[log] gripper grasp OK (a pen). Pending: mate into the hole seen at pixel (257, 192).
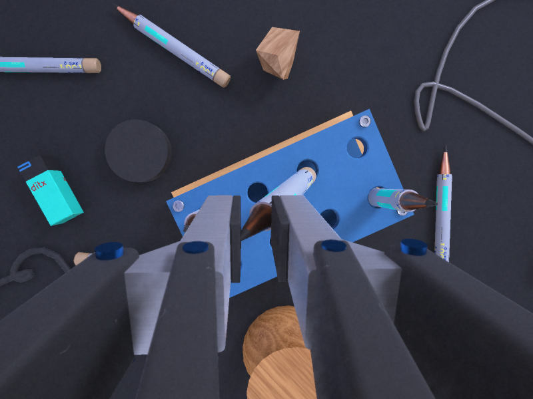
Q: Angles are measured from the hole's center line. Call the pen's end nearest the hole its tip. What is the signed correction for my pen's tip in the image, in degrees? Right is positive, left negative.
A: -18.9°

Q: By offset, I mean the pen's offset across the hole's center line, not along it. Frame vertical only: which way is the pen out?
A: Toward the top

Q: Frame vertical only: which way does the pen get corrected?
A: Toward the bottom

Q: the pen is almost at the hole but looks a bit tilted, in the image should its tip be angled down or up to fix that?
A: its tip should be angled down.

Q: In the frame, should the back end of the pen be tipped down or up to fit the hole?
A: up

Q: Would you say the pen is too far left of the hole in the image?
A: No

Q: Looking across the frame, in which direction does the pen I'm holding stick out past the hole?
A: To the right.
